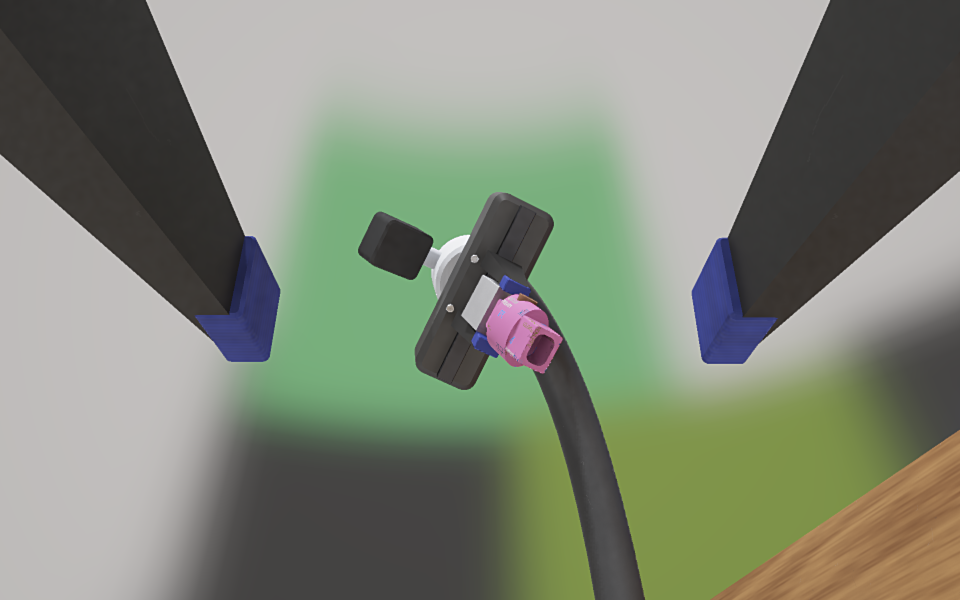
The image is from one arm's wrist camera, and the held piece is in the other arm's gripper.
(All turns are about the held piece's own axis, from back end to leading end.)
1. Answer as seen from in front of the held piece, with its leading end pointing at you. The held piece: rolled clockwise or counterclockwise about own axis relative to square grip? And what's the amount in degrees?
2° clockwise

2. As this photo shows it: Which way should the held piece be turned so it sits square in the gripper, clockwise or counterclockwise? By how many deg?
2° counterclockwise
